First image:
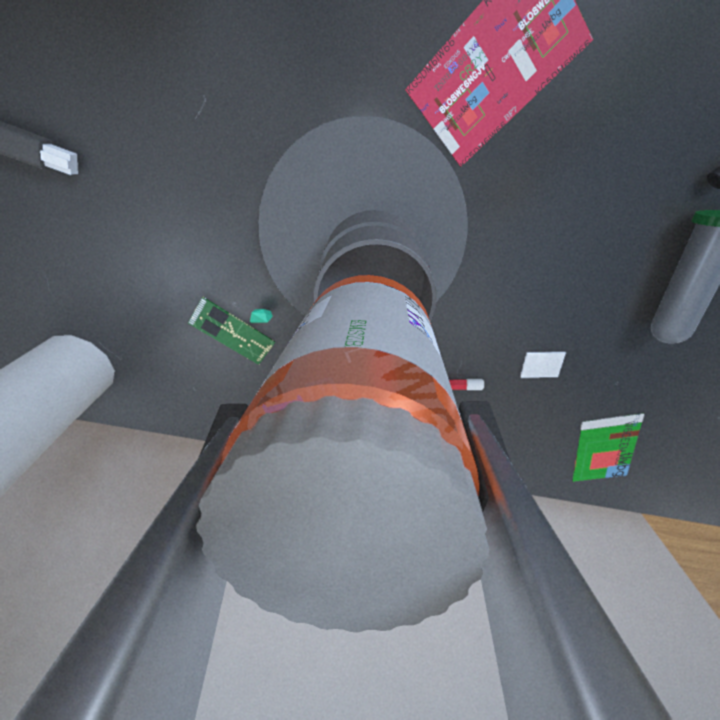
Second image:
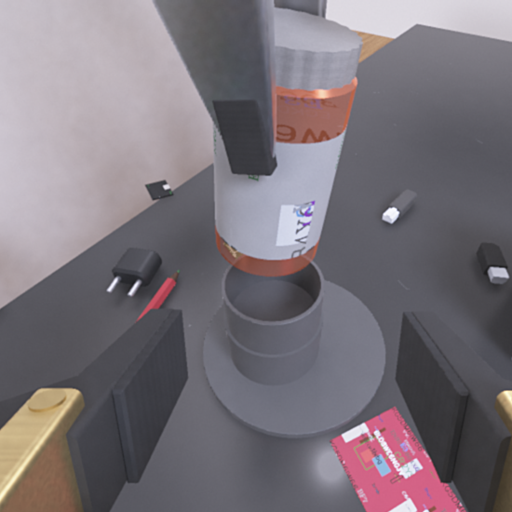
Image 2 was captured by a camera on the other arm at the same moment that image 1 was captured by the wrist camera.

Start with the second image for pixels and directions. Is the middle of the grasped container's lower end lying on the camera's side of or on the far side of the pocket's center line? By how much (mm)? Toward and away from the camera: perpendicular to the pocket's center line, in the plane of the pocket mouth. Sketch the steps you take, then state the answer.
The second image: leading end at (267, 242), pocket at (273, 282)
The first image: leading end at (367, 336), pocket at (374, 302)
Let g be the gap along the axis, d the offset away from the second image's camera, and s the offset to the right in the second image
s ≈ -3.0 mm
In the second image it looks 23.1 mm out along the axis: 0.66 g + 0.75 d + 0.01 s = 23.1
In the first image it looks -4.1 mm across the axis (right is positive): -0.95 d - 0.31 s = -4.1
Solving: g = 29.0 mm, d = 5.3 mm
Final answer: 5.3 mm to the far side

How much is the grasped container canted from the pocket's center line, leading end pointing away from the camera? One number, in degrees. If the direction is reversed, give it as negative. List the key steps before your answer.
Leading end at (267, 242)
50 mm back along its center line: (275, 164)
If it were straight, that would be at (264, 164)
The difference has a component of 0.7 px away from the camera
At about 1.12 px/mm, that's 0.7 / 1.12 = 0.6 mm
Its rear end leans asin(0.6 / 50) = 1° that way, so its leading end points towards the camera
Final answer: -1

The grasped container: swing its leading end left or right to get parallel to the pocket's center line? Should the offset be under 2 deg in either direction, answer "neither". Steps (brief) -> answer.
Leading end at (267, 242)
50 mm back along its center line: (275, 164)
If it were straight, that would be at (264, 164)
The difference has a component of 11.3 px right
At about 2.09 px/mm, that's 11.3 / 2.09 = 5.4 mm
Its rear end leans asin(5.4 / 50) = 6° that way, so its leading end points left
Final answer: Right

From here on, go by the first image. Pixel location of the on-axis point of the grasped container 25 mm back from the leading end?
(364, 360)

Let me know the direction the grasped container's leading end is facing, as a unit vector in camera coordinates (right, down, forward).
[0.07, -0.44, 0.89]

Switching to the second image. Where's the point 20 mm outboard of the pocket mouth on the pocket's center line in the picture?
(272, 259)

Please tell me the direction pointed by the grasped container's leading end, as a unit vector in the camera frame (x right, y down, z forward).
[-0.15, 0.68, 0.72]

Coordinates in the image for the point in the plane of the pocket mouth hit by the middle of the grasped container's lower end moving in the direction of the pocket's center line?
(268, 276)

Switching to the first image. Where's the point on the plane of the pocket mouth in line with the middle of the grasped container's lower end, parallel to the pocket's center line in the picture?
(367, 311)

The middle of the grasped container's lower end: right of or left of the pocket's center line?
Left
